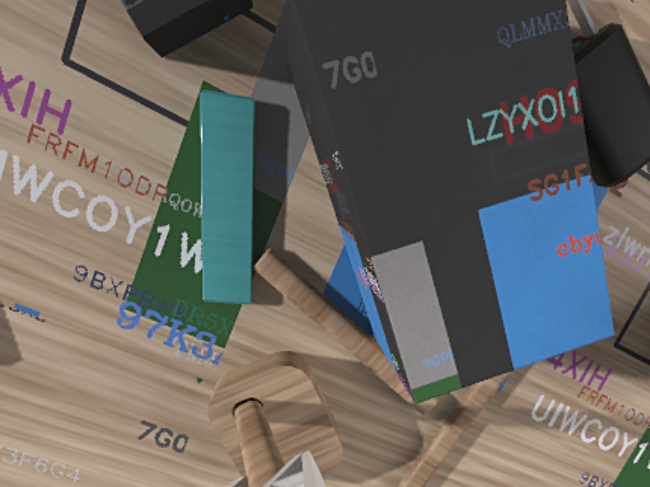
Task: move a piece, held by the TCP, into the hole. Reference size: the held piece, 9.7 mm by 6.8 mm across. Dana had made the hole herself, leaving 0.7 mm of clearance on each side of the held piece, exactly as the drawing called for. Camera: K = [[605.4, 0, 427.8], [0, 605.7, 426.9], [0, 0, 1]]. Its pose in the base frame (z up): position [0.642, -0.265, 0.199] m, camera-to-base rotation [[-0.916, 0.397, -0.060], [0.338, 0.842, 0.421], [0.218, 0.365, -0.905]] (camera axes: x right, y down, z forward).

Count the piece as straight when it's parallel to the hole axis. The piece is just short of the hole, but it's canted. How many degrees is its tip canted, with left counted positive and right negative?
+5.3°

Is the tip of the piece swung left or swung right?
It's swung left.

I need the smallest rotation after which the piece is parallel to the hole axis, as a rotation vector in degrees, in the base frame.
[-4, 9, 0]

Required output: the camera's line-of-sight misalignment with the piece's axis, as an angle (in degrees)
13.2°

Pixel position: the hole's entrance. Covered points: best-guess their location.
(248, 410)

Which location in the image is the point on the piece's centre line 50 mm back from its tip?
(260, 451)

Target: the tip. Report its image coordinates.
(248, 411)

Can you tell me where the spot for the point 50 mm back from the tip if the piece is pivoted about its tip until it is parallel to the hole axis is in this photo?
(239, 473)

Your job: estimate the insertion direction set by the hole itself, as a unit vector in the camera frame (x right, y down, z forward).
[-0.22, -0.37, 0.91]

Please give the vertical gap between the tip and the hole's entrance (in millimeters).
2.0 mm

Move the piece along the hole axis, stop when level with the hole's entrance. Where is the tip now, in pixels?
(249, 409)

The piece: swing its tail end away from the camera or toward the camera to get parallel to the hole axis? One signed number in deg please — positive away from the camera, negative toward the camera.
8.0

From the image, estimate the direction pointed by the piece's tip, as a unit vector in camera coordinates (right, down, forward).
[-0.33, -0.25, 0.91]

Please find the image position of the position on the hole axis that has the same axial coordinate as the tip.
(247, 412)

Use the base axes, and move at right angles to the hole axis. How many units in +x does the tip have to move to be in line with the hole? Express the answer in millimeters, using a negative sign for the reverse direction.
0.4

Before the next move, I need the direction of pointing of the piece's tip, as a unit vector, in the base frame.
[0.15, 0.06, -0.99]

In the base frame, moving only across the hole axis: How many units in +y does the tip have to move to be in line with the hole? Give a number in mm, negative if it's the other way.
0.1

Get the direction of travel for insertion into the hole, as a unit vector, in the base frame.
[0.00, 0.00, -1.00]

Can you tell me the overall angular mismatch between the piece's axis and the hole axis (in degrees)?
9.6°
